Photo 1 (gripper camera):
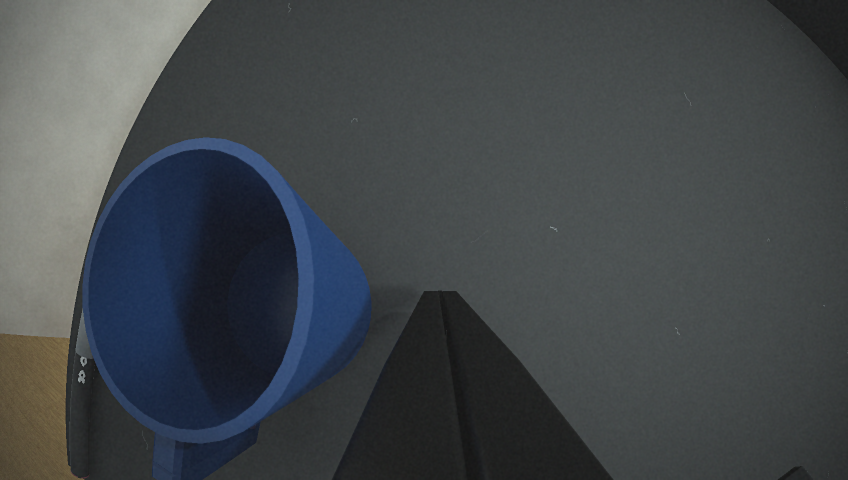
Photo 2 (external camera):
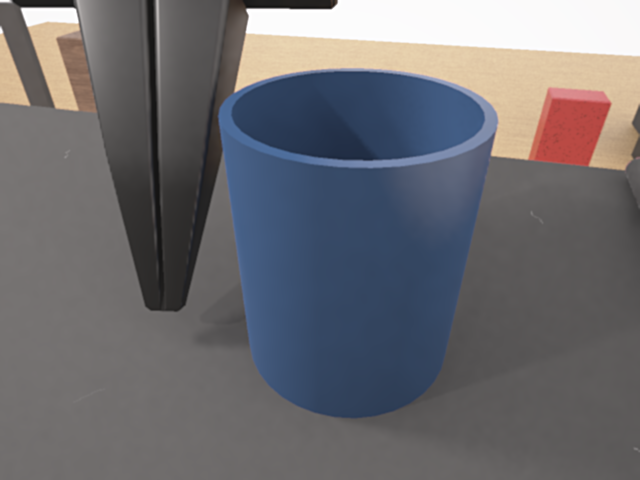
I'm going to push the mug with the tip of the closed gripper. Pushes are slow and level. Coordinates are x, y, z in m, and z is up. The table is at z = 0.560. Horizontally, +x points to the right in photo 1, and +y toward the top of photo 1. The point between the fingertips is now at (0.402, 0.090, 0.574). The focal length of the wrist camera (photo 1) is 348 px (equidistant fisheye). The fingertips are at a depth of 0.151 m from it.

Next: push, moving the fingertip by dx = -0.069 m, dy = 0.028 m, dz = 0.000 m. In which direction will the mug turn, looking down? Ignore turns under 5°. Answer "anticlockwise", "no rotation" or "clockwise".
anticlockwise
